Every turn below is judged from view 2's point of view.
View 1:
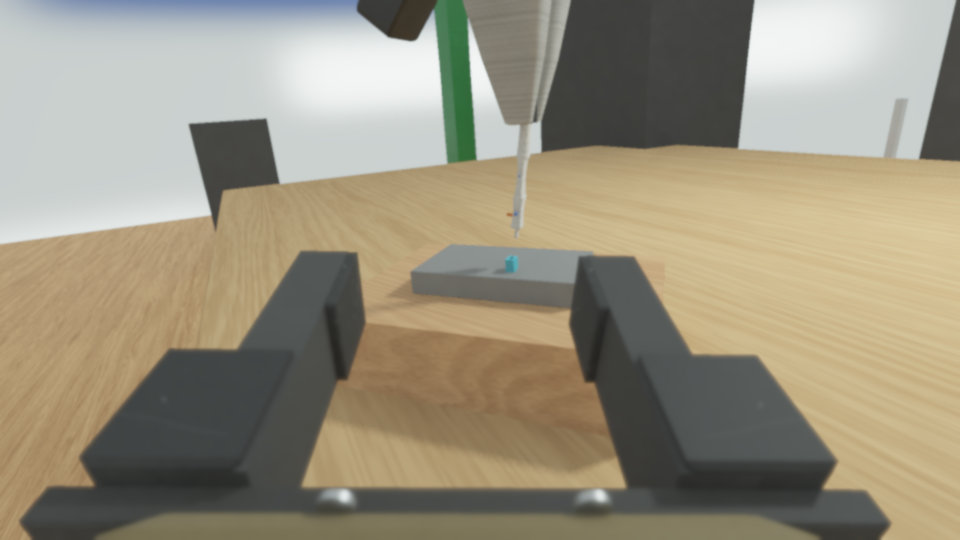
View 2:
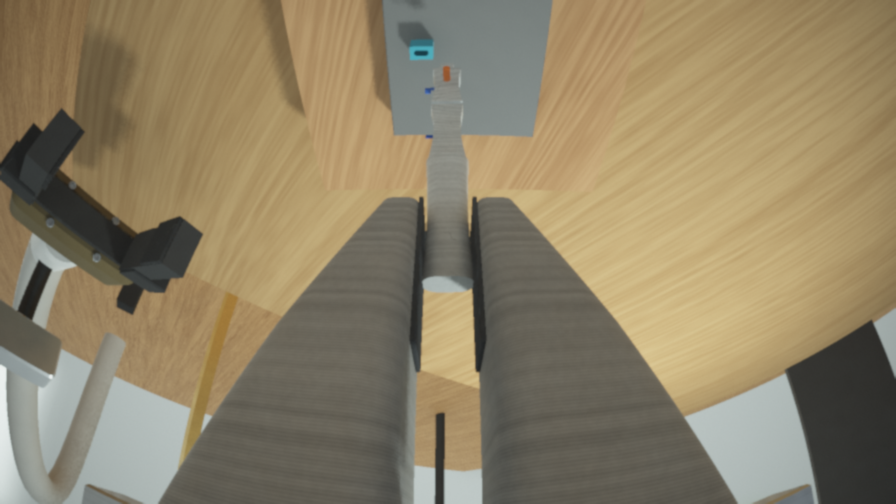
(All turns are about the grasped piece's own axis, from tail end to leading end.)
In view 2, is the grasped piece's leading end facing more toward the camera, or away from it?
away
